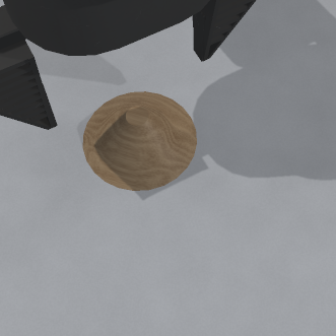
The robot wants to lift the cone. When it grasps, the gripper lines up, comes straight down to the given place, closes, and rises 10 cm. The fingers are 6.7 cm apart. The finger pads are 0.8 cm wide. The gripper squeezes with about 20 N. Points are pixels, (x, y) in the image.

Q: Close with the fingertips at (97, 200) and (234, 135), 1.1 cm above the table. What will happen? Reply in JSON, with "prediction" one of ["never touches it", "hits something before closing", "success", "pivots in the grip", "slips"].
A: {"prediction": "never touches it"}
